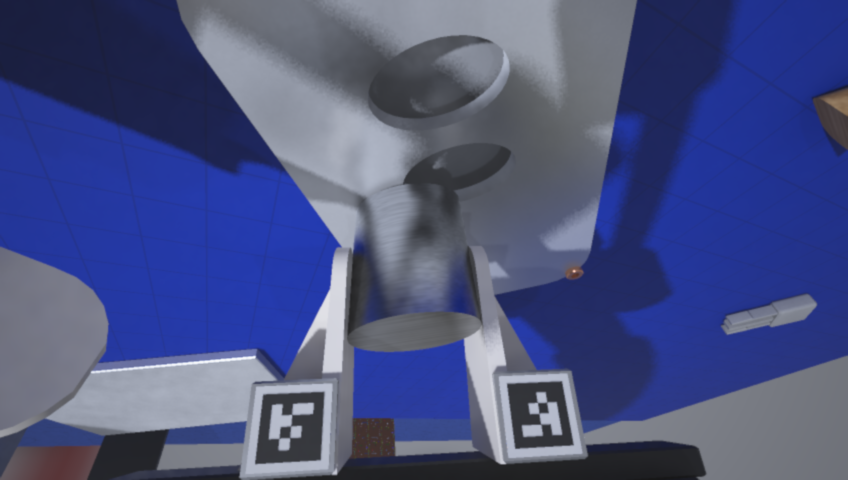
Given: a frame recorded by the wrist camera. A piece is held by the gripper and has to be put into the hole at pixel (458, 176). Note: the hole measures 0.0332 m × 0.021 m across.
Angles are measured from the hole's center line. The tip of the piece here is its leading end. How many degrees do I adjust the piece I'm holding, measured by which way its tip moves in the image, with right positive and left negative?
-2°
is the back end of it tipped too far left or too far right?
left
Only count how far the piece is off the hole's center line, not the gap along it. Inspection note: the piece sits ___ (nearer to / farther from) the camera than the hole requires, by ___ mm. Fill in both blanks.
Farther from, 8 mm
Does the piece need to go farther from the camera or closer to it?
Closer to the camera, by 8 mm.
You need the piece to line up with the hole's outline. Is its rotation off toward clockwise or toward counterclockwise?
It's off toward clockwise.
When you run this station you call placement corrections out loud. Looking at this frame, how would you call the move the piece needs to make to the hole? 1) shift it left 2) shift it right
2
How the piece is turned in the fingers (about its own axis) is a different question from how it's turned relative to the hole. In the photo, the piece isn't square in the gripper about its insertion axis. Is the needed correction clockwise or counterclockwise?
Clockwise
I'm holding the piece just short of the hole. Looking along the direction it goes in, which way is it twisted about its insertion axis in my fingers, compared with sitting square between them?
Counterclockwise
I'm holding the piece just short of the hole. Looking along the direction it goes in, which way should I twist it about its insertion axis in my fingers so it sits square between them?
Clockwise
